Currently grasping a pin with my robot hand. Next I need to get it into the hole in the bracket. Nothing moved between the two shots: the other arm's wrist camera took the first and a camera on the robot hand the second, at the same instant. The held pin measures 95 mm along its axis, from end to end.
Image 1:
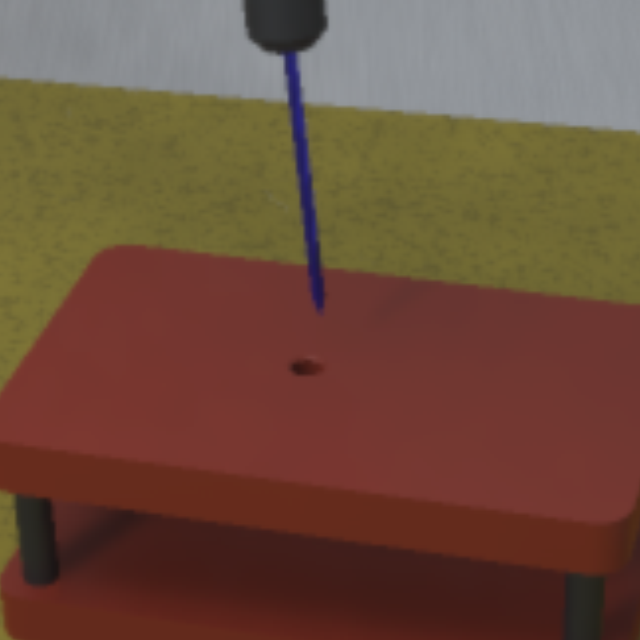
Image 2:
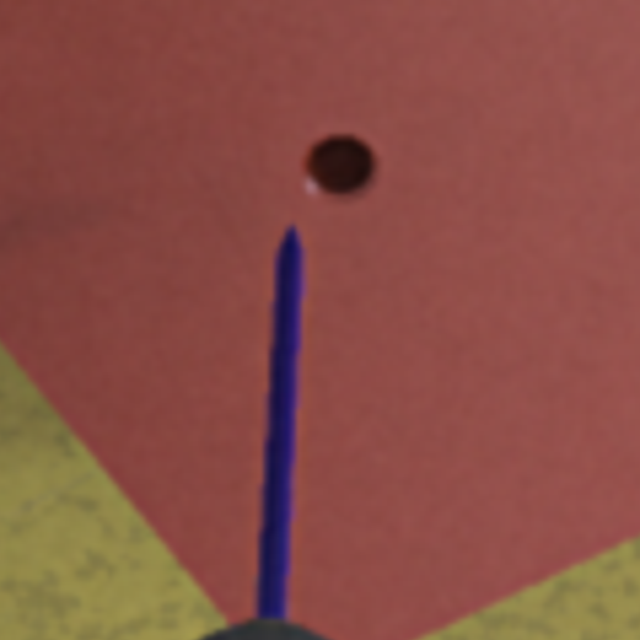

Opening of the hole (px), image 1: (306, 365)
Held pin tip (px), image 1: (320, 315)
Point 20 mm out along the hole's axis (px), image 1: (303, 228)
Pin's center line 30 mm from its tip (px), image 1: (294, 86)
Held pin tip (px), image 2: (291, 224)
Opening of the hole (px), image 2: (340, 169)
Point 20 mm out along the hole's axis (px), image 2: (352, 336)
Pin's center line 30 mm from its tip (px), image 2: (272, 585)
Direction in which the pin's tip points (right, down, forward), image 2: [0.06, -0.77, 0.63]
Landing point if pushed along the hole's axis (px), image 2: (289, 178)
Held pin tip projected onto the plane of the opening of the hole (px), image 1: (321, 355)
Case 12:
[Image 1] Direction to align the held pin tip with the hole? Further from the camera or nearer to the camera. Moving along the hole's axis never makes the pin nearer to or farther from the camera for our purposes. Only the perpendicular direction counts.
Nearer
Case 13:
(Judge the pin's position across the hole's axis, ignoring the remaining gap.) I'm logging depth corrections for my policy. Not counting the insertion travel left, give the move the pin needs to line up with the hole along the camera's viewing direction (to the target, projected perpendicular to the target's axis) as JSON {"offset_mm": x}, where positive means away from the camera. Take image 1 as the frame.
{"offset_mm": -2.7}
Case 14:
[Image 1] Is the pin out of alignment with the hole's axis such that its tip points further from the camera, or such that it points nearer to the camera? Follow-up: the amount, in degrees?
Nearer, 11 deg
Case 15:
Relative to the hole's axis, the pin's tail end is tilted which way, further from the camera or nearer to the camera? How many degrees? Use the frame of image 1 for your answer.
Further, 11 deg
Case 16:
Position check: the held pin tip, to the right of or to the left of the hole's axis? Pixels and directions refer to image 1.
Right
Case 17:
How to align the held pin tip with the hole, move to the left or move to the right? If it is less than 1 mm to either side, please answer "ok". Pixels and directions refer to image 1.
Left
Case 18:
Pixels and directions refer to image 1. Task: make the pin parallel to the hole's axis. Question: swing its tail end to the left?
No
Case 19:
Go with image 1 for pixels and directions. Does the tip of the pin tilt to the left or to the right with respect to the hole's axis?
Right
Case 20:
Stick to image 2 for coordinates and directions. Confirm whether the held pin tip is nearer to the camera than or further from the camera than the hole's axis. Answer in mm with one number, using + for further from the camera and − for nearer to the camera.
0.4
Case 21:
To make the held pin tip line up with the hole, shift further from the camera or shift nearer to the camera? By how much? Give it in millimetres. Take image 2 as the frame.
Nearer, 0.4 mm
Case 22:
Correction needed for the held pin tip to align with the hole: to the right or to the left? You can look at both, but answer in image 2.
Right
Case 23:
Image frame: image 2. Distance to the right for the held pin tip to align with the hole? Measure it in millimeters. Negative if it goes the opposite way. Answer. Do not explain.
3.3
